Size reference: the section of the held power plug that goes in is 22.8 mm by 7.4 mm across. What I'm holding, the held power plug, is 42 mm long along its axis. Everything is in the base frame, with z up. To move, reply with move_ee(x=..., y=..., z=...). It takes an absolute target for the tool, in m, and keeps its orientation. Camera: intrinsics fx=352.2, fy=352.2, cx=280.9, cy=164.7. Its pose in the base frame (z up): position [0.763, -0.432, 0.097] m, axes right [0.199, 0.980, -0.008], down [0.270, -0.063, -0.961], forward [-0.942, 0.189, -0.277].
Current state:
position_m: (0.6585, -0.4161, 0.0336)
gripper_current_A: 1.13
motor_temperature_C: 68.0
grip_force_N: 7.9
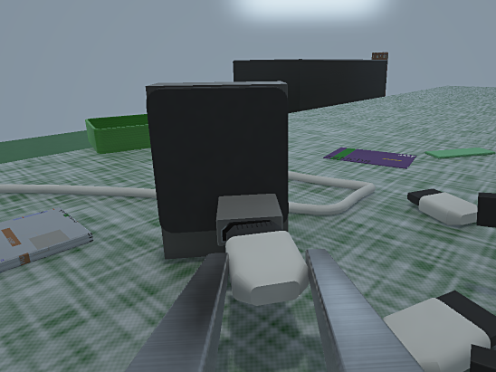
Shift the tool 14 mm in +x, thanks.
move_ee(x=0.6725, y=-0.4161, z=0.0336)
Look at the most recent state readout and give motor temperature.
68.0 C
